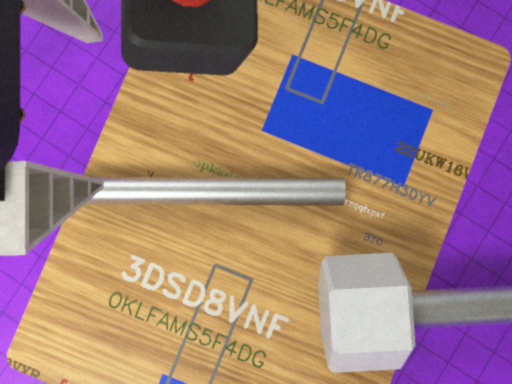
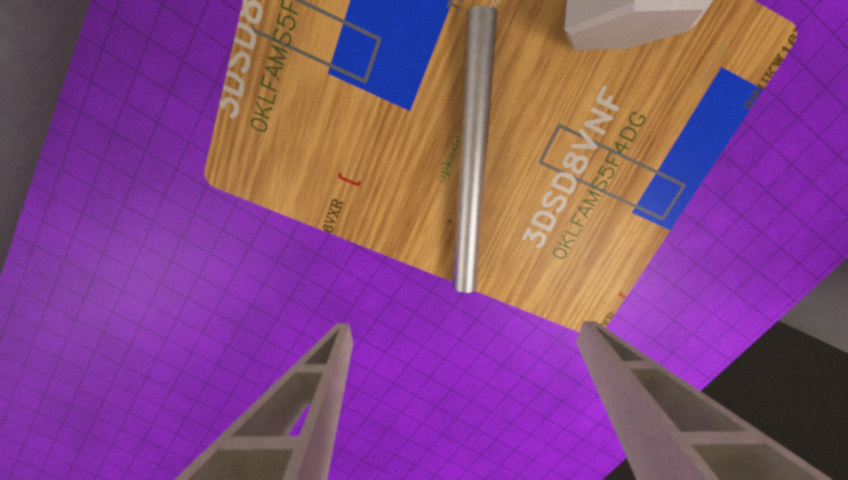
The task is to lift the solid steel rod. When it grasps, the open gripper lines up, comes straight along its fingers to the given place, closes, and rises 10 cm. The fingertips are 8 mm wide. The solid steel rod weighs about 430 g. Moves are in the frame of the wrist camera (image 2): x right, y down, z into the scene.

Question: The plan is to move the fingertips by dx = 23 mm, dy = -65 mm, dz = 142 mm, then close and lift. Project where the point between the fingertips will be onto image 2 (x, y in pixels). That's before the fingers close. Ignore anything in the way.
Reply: (470, 185)

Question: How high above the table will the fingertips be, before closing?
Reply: 7 mm

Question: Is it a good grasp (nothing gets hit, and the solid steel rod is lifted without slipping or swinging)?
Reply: Yes.
